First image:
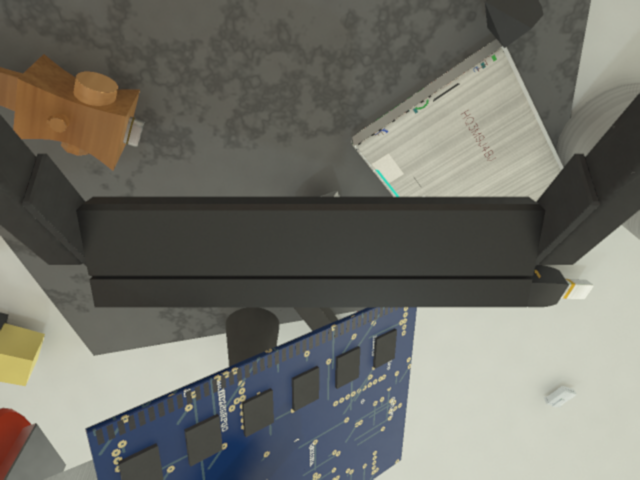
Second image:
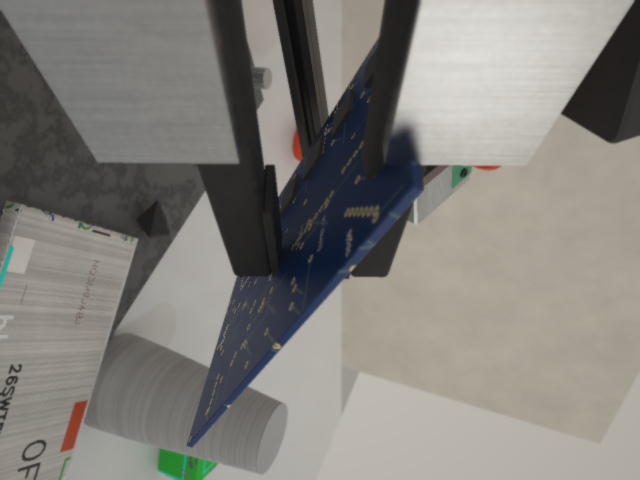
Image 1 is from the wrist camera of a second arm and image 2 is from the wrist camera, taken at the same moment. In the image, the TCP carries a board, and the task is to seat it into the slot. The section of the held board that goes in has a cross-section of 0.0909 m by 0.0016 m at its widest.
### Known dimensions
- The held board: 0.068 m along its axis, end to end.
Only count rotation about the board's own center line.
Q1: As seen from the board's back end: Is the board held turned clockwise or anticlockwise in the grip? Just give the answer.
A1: Clockwise
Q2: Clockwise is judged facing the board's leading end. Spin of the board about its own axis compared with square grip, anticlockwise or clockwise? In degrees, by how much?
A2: 28° anticlockwise
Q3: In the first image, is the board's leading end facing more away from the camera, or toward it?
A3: Toward
